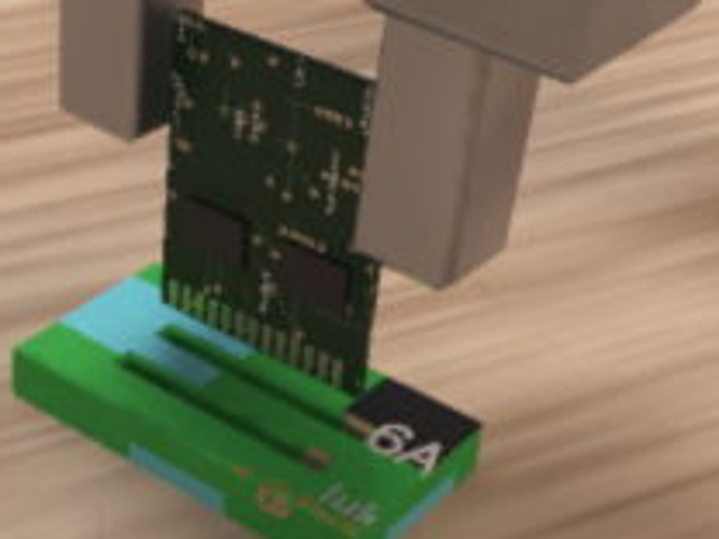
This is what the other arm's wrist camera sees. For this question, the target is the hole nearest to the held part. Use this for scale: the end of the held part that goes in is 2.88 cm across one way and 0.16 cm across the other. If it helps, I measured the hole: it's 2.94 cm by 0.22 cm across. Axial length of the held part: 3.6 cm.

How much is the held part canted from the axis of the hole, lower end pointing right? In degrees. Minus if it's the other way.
0

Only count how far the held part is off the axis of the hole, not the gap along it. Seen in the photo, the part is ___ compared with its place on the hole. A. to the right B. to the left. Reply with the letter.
B

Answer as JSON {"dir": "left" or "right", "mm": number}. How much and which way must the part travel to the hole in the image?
{"dir": "right", "mm": 0.8}

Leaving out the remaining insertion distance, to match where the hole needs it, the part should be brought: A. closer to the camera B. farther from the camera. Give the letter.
B

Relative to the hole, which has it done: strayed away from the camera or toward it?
toward

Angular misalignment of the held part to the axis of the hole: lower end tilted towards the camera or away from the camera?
towards

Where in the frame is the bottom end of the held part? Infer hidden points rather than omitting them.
[258, 347]

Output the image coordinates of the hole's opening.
[262, 380]

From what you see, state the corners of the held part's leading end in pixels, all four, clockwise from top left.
[160, 303], [168, 298], [363, 394], [355, 400]

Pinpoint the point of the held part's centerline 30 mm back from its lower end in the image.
[280, 106]

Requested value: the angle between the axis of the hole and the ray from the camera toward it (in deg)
54 degrees

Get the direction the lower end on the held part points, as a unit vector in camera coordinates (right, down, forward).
[-0.05, 0.80, 0.60]

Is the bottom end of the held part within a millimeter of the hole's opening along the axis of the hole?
no

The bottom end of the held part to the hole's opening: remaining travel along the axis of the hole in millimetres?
5.5 mm

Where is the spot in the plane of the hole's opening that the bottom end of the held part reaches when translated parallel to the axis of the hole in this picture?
[254, 385]

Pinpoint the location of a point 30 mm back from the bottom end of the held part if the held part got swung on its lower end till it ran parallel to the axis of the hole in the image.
[281, 113]
